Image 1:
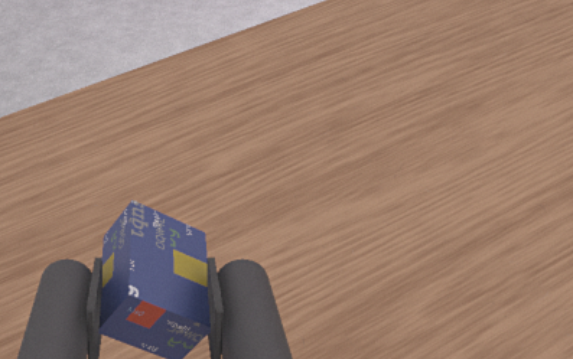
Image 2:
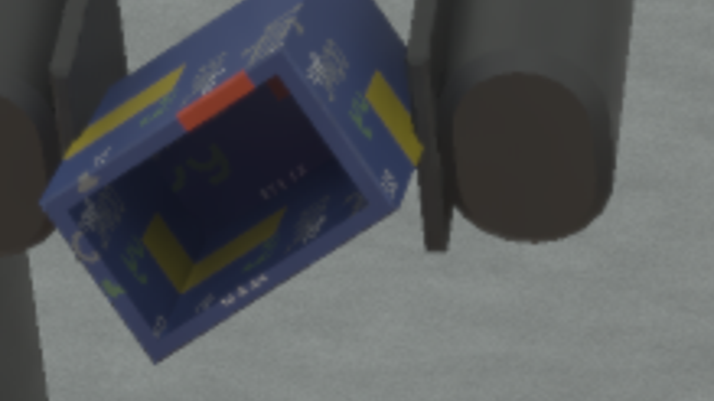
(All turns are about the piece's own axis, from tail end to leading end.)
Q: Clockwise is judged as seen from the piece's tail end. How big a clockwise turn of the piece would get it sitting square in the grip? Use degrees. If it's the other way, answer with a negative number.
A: -31.3
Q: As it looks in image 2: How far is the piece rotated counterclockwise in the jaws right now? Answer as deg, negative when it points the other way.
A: 31.3
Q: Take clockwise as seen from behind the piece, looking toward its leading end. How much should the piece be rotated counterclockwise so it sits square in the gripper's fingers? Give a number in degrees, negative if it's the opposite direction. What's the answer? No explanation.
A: 31.3
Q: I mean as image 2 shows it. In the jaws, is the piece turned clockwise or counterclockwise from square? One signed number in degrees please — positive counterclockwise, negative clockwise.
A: 31.3
